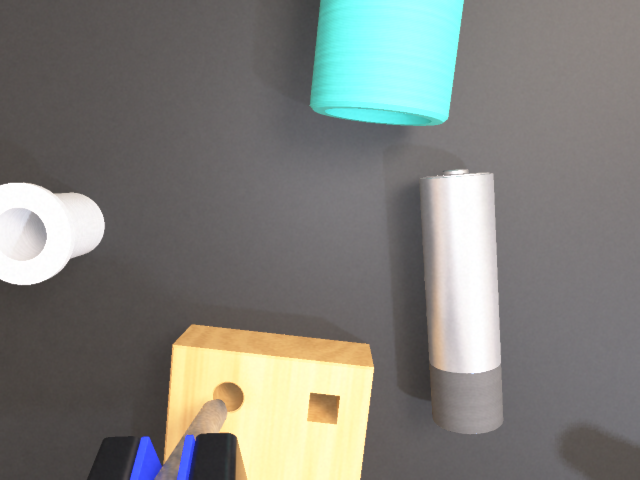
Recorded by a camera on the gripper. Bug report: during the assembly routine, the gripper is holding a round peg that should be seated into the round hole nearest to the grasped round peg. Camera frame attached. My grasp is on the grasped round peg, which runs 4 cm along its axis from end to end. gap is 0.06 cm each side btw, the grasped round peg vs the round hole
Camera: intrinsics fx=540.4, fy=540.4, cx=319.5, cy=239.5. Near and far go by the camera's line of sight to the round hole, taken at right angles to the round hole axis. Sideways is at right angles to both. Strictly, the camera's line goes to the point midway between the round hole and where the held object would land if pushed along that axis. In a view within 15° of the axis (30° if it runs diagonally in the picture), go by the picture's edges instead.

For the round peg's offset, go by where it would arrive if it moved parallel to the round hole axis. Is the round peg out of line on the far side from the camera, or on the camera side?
On the far side from the camera, 3 mm.

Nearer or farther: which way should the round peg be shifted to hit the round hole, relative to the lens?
Nearer

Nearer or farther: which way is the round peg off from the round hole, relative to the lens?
Farther

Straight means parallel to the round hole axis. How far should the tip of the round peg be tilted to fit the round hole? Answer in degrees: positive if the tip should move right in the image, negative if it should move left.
-2°

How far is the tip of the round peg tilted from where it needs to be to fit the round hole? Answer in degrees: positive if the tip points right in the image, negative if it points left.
+2°

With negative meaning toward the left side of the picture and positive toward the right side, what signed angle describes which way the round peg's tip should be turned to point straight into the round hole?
-2°

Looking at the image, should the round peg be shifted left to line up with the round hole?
No
